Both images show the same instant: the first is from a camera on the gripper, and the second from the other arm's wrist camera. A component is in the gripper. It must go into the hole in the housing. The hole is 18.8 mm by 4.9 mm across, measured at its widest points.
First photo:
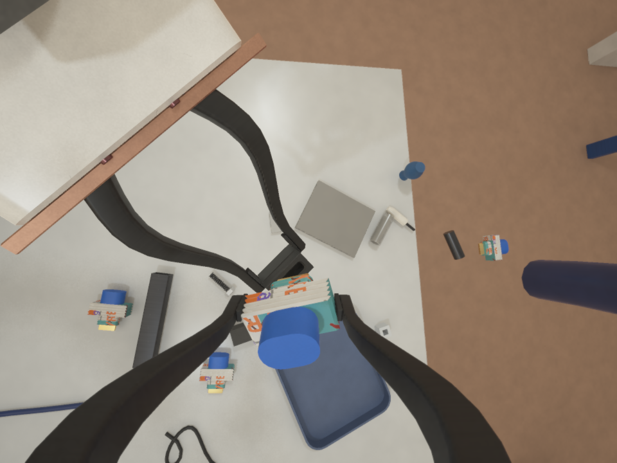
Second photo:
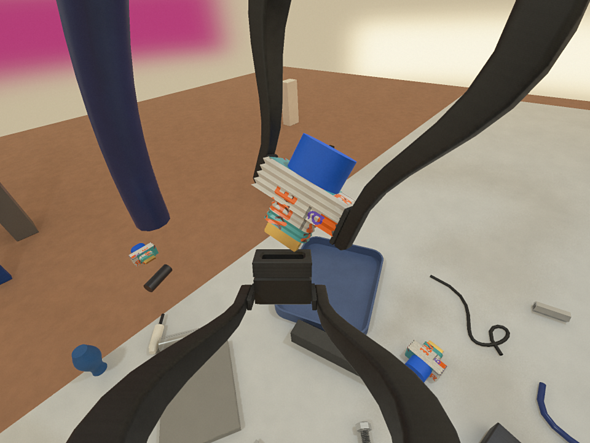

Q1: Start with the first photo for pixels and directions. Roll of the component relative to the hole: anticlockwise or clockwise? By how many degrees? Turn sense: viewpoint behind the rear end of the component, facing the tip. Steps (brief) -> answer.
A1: Across its tip, its midline runs from (278, 281) to (308, 275)
Matched to the hole, that would run from (281, 286) to (305, 270)
So it's rolled about 24° clockwise
Answer: Clockwise, 24 degrees
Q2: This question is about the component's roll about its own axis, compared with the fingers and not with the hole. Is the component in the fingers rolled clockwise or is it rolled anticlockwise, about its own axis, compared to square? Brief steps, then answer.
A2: Across its tip, its midline runs from (278, 281) to (308, 275)
Square in the fingers, that would run from (277, 278) to (309, 278)
So it's rolled about 15° anticlockwise
Answer: Anticlockwise
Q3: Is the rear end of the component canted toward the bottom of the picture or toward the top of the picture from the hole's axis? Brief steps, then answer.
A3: Tip at (293, 278)
30 mm back along its center line: (290, 323)
If it were straight, that would be at (315, 301)
The difference has a component of 21.2 px toward the bottom of the picture
At about 2.27 px/mm, that's 21.2 / 2.27 = 9.3 mm
Its rear end leans asin(9.3 / 30) = 18° that way, so its tip points toward the top of the picture
Answer: Down
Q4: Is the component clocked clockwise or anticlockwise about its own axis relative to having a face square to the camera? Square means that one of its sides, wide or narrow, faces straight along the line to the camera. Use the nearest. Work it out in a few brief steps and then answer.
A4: Across its tip, its midline runs from (278, 281) to (308, 275)
Square to the camera, that would run from (277, 277) to (309, 279)
So it's rolled about 19° anticlockwise
Answer: Anticlockwise
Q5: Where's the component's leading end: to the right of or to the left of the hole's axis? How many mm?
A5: Left, 1.1 mm
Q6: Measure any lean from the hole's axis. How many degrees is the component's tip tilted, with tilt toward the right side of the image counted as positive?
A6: 19°
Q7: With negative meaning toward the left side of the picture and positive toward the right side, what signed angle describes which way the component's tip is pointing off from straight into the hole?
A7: +19°
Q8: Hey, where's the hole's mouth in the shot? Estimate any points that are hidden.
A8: (290, 277)
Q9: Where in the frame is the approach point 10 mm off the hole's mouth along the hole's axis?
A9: (296, 283)
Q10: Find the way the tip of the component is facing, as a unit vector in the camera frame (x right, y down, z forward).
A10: [-0.02, -0.47, 0.88]
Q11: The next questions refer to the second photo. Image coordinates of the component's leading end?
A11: (280, 240)
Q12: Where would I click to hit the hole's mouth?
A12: (282, 255)
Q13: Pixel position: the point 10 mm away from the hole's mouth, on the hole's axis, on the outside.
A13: (282, 235)
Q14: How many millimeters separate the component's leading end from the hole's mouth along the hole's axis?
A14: 8.5 mm
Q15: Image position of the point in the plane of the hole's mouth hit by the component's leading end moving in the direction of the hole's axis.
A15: (280, 258)
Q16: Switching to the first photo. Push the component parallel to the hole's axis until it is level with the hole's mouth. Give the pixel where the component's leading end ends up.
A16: (288, 273)
